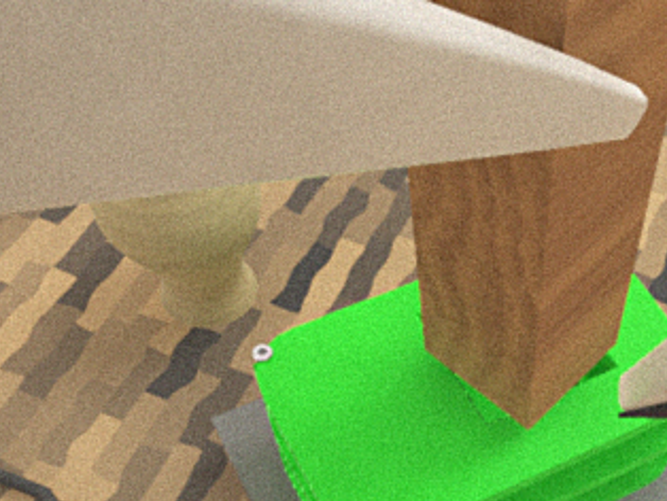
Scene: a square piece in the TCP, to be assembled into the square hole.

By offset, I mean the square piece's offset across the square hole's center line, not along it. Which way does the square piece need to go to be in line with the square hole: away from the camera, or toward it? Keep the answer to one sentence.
It needs to go away from the camera.
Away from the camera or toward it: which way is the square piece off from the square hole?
toward
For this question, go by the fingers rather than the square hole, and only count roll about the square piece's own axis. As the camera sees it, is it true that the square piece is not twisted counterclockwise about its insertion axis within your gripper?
No
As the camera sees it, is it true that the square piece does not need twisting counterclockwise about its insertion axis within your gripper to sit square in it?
Yes
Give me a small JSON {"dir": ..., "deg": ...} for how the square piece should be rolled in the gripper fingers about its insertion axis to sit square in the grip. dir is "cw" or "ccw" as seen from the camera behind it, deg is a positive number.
{"dir": "cw", "deg": 19.3}
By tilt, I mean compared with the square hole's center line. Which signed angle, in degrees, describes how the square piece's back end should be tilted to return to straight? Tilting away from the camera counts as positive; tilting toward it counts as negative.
+3.2°
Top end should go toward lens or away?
away
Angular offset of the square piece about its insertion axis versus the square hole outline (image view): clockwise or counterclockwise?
counterclockwise
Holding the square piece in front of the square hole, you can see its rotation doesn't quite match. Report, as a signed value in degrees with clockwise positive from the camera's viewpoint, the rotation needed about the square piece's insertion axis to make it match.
+19.4 degrees
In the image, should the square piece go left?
Yes
